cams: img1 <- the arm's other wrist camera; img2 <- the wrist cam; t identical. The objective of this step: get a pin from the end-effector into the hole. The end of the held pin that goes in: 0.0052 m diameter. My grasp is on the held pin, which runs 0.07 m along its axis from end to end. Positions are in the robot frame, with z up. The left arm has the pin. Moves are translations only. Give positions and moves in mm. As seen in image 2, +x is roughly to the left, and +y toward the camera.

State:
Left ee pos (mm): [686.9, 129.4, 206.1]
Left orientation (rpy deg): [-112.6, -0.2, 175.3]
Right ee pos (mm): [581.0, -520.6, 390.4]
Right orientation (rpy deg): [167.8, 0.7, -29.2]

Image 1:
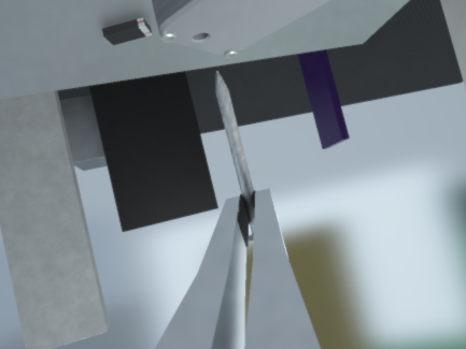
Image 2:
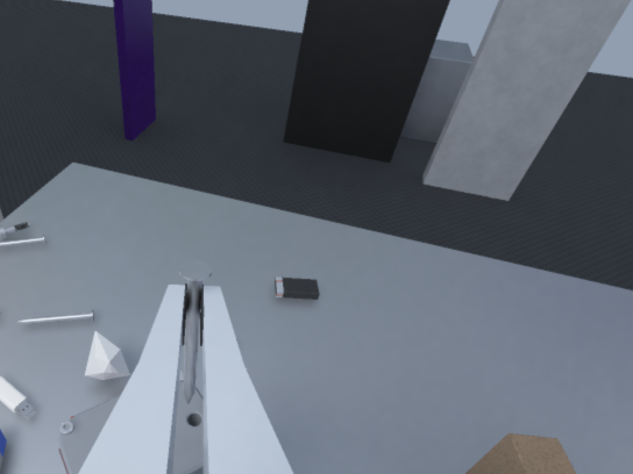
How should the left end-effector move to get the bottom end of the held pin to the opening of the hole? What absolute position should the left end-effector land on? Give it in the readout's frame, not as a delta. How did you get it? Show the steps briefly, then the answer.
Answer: Now at [686.9, 129.4, 206.1]
Move by [-3.4, -1.1, -15.6]
x: 686.9 - 3.4 = 683.5
y: 129.4 - 1.1 = 128.3
z: 206.1 - 15.6 = 190.5
Final answer: [683.5, 128.3, 190.5]

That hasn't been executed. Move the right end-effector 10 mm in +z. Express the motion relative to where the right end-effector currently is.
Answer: [0.0, 0.0, 10.0]
